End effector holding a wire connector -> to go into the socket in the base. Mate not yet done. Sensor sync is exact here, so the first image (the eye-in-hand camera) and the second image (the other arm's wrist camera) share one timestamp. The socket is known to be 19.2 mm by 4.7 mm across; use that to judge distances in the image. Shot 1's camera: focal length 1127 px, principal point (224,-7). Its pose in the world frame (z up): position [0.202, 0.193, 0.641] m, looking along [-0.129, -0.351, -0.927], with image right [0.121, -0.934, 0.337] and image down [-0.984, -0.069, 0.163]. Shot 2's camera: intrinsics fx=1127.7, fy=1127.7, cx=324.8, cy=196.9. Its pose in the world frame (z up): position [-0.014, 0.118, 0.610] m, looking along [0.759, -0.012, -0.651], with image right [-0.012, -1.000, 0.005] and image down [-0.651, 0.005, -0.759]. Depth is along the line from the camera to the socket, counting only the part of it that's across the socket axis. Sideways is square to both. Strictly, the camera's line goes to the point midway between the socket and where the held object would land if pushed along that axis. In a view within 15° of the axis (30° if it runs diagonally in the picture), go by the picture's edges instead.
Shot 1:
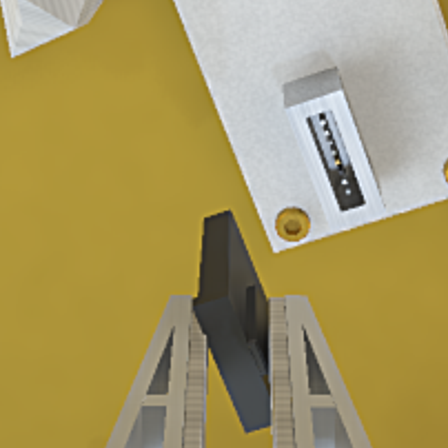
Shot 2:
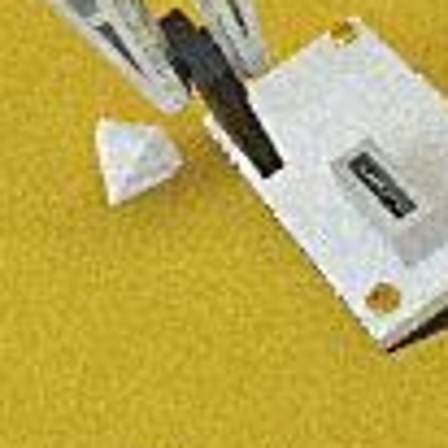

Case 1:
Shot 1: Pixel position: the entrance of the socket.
(336,161)
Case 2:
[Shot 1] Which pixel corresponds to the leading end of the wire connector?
(238,265)
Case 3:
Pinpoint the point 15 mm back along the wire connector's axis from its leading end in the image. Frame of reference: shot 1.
(237,322)
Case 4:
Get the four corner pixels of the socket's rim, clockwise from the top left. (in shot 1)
(305,117), (331,109), (366,204), (340,212)
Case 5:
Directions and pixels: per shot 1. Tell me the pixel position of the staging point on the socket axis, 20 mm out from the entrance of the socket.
(346,219)
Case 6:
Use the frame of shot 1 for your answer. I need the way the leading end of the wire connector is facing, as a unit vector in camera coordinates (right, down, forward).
[0.02, -0.30, 0.95]
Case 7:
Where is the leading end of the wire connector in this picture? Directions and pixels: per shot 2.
(251,144)
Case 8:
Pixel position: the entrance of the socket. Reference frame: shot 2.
(381,184)
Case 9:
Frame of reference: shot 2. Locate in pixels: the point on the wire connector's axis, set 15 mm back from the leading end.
(216,86)
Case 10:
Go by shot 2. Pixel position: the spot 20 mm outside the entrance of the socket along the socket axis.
(349,118)
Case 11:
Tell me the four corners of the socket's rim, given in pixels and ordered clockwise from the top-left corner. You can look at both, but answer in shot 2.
(345,164), (365,150), (418,206), (398,221)
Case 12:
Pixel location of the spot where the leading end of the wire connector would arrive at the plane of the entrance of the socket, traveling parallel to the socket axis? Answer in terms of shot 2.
(303,231)
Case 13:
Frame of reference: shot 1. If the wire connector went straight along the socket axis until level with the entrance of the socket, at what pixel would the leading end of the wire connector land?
(238,183)
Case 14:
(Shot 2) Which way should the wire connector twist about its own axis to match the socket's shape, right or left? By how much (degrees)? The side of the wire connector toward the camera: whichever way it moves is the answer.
0°
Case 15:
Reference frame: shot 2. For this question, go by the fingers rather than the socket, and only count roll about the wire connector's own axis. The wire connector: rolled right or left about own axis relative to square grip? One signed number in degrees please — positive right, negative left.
20
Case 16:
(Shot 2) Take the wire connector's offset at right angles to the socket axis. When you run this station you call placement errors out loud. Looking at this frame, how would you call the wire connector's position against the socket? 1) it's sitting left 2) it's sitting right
1
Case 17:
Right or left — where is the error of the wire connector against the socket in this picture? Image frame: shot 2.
Left
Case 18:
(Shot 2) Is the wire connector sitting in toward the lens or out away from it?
in
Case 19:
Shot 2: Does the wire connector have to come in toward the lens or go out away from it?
out
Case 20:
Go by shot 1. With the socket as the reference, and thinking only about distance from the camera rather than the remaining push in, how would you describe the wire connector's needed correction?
Closer to the camera
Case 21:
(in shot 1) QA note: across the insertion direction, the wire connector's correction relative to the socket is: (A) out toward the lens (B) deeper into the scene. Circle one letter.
A
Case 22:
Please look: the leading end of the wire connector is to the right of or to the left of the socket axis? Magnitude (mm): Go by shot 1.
Left, 17 mm
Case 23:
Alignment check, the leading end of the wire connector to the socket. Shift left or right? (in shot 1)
Right
